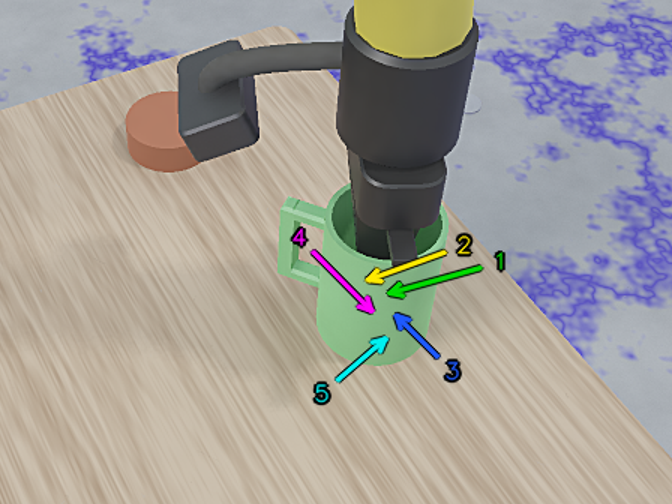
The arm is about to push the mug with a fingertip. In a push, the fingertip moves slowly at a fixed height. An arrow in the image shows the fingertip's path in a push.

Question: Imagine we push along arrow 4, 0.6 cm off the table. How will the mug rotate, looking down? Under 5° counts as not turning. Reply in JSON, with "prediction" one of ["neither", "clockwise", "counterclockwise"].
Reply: {"prediction": "clockwise"}
